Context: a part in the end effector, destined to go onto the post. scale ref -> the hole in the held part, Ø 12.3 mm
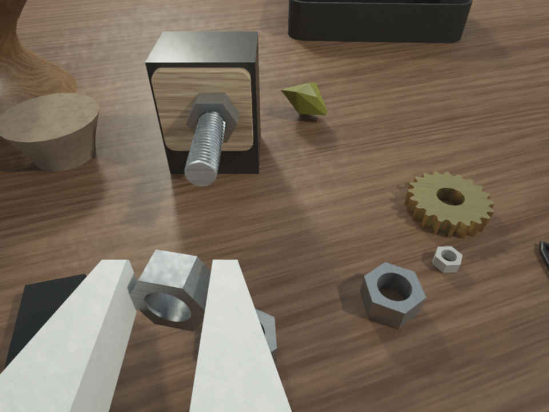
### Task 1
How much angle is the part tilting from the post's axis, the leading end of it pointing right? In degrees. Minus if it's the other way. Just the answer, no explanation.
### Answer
+11

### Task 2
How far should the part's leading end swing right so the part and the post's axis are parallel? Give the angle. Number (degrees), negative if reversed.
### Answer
-11

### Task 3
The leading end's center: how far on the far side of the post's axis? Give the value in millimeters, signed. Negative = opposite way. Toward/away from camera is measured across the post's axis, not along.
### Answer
-3.3

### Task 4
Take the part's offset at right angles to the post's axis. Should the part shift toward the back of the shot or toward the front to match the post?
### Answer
Toward the back

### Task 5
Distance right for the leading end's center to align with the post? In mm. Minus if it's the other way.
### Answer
-1.2

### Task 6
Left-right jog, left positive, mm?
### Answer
1.2 mm
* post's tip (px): (200, 174)
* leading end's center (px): (182, 275)
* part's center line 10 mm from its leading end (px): (167, 306)
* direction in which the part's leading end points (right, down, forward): [0.20, -0.66, 0.72]
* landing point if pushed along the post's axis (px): (205, 168)
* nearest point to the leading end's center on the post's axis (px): (176, 281)
